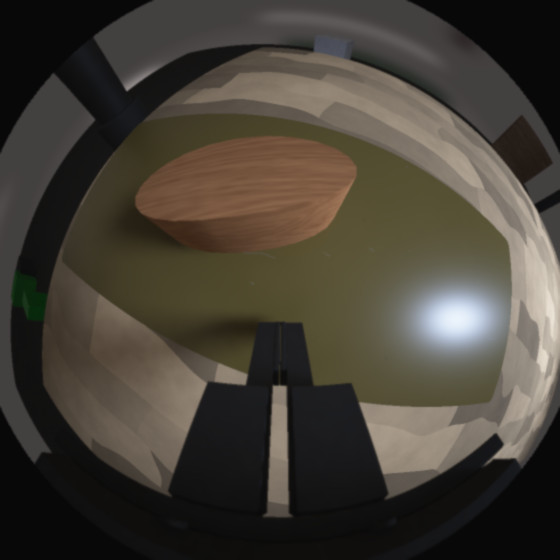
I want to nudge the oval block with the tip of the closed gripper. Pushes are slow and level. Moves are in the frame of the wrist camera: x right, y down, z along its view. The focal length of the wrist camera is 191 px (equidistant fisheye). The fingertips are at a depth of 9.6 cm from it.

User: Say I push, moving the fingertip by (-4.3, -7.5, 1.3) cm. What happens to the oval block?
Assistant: It slides, and turns clockwise by about 35° (seen from above).
